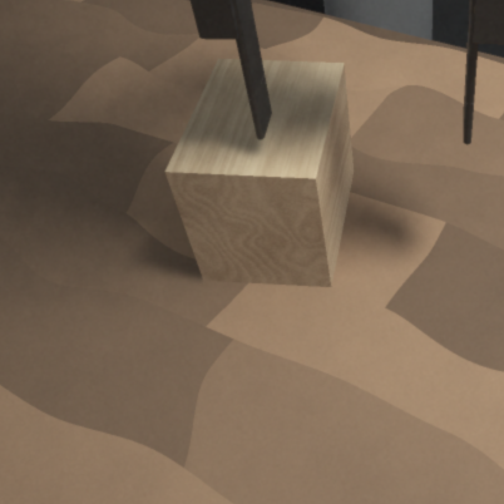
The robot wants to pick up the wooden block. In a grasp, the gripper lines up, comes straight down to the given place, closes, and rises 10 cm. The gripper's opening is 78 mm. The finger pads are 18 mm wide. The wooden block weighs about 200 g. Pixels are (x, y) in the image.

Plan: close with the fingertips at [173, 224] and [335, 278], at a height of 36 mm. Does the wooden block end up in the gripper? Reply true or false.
false
